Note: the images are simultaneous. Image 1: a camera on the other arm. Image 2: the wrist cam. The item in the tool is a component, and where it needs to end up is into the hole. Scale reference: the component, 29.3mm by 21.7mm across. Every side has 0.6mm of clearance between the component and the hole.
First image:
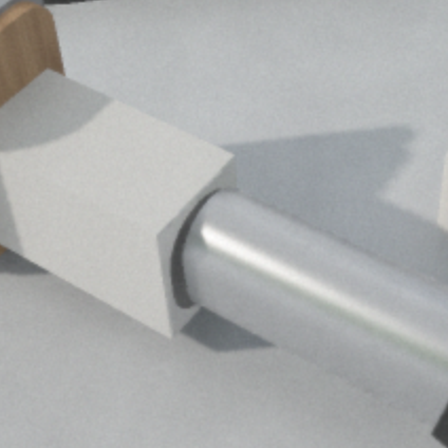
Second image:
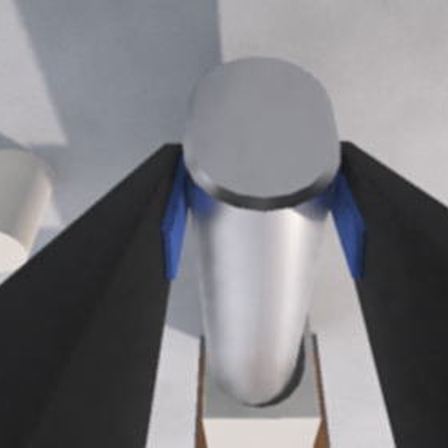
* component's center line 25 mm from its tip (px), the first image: (308, 291)
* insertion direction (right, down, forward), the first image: [-0.83, -0.40, 0.39]
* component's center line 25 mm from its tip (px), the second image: (252, 293)
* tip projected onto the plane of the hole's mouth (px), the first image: (209, 242)
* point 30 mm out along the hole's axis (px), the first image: (321, 309)
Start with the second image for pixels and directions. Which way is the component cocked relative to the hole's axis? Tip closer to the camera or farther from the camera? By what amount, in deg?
2° farther
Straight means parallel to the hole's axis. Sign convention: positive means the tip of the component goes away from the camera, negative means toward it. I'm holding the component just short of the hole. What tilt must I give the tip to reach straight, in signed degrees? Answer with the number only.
-2
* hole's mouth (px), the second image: (258, 337)
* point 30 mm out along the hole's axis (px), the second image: (260, 278)
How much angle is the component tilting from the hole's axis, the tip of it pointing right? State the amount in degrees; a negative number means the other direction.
-1
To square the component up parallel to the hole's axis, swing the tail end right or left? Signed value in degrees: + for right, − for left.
-1
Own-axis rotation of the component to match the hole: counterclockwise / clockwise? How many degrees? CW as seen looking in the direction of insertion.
0°
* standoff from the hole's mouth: 0.7 mm
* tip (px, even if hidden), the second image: (251, 337)
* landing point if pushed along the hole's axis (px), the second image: (251, 338)
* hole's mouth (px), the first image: (203, 249)
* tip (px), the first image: (211, 244)
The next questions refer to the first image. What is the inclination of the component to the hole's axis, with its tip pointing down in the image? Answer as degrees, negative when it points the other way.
1
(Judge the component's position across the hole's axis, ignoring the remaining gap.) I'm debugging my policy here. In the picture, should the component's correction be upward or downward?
Downward
